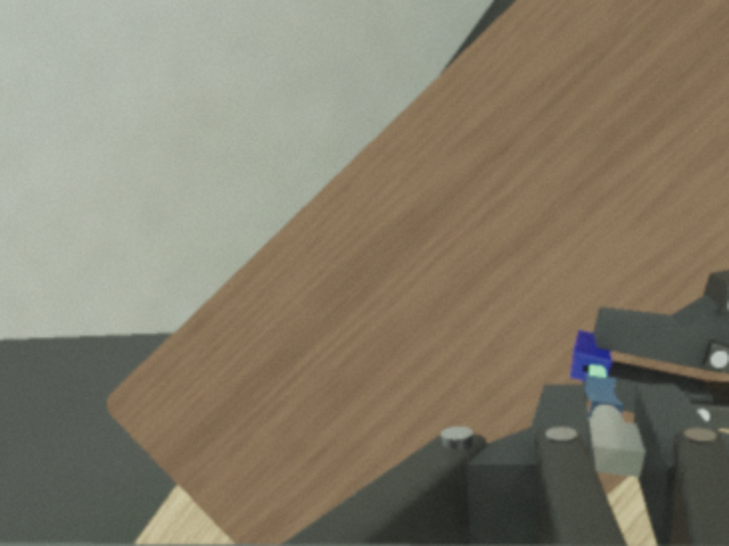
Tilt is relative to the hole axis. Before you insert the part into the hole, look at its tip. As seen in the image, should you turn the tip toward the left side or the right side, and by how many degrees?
The right side, 3.6 degrees

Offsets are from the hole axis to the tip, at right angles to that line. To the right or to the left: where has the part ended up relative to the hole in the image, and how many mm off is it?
To the right, 1.4 mm

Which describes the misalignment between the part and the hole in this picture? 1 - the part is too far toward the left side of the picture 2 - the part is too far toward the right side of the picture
2

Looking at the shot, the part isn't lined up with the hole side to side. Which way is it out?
Right
